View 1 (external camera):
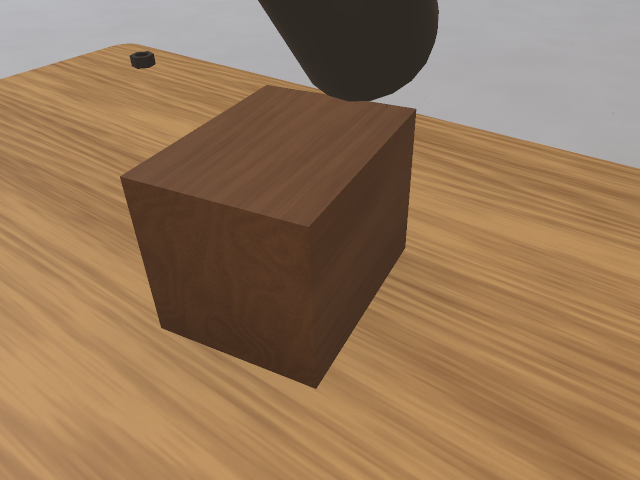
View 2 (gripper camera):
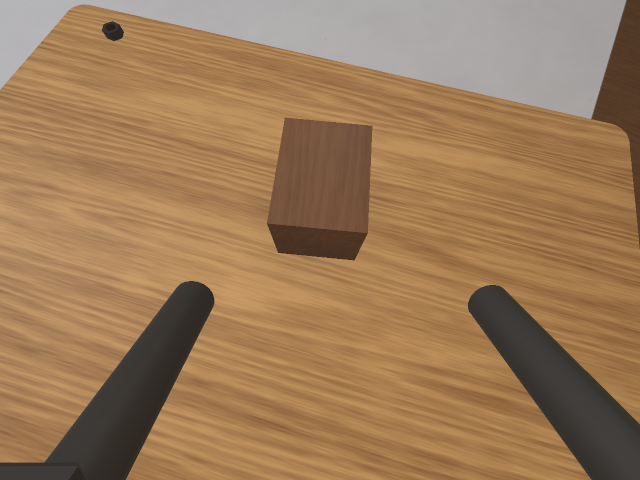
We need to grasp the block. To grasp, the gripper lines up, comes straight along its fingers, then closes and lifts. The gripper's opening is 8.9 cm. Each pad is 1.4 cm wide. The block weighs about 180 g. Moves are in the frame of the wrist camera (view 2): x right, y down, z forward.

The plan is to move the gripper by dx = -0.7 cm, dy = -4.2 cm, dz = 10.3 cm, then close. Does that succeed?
Yes.

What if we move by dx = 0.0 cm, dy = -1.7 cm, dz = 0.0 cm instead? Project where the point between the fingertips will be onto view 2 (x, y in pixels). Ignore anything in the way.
[343, 248]

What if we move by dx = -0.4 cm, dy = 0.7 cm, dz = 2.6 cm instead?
[329, 302]

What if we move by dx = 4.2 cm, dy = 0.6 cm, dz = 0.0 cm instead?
[462, 315]

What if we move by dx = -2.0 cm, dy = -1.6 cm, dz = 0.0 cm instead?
[286, 251]
